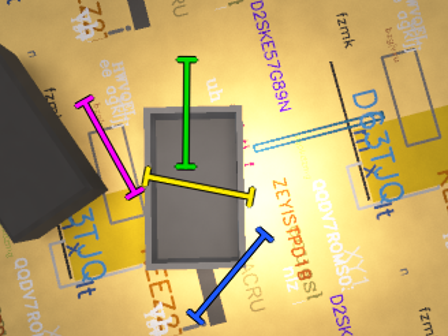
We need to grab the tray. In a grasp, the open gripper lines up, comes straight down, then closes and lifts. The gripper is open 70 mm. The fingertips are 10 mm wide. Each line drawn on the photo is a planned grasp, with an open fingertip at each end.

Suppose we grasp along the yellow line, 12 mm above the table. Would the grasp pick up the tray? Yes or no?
Yes
